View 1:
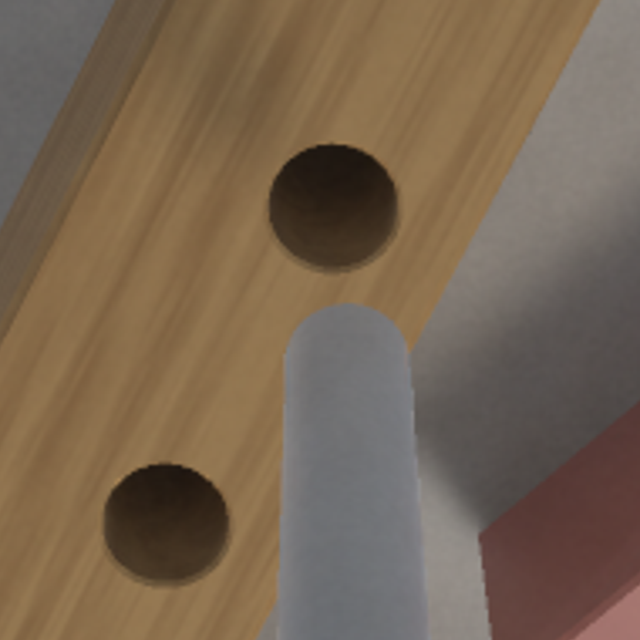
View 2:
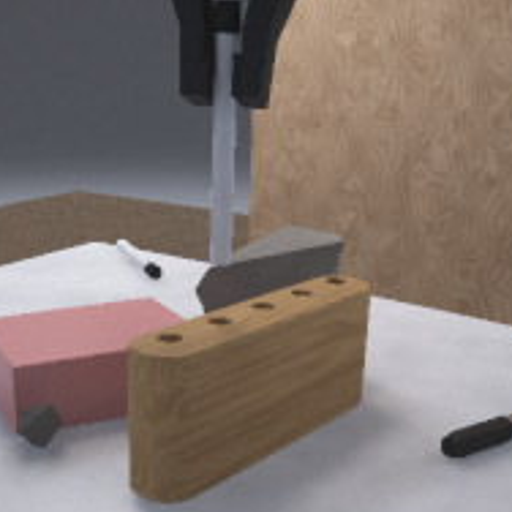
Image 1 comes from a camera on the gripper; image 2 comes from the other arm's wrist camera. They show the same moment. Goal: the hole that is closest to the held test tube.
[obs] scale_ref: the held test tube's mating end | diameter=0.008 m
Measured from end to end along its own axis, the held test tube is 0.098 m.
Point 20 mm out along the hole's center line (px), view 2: (220, 269)
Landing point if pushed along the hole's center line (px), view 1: (343, 245)
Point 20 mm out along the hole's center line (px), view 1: (335, 305)
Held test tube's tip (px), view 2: (220, 263)

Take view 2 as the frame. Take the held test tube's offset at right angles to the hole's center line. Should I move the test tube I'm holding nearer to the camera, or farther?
I should move it nearer.
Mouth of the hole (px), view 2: (219, 320)

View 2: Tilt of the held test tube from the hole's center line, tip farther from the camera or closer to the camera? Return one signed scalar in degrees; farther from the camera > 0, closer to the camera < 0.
-1

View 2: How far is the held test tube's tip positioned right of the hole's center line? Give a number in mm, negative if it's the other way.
-0.1
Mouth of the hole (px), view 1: (333, 207)
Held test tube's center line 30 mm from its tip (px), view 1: (351, 564)
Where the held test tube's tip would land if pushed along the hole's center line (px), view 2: (219, 318)
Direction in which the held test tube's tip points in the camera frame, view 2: [-0.02, 0.95, 0.32]
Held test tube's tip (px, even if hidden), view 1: (347, 356)
